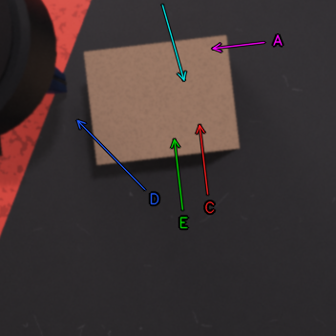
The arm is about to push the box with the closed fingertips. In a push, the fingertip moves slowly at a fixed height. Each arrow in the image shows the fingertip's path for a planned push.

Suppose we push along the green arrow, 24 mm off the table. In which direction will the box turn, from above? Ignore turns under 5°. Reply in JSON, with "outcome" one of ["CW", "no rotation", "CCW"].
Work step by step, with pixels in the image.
The push goes from (182, 209) to (174, 139).
In the image, it goes mostly up.
The center of mass is at (170, 105).
The push's line passes through the center of mass.
Pushing up, through the center of mass, slides it with almost no turn.
Answer: {"outcome": "no rotation"}
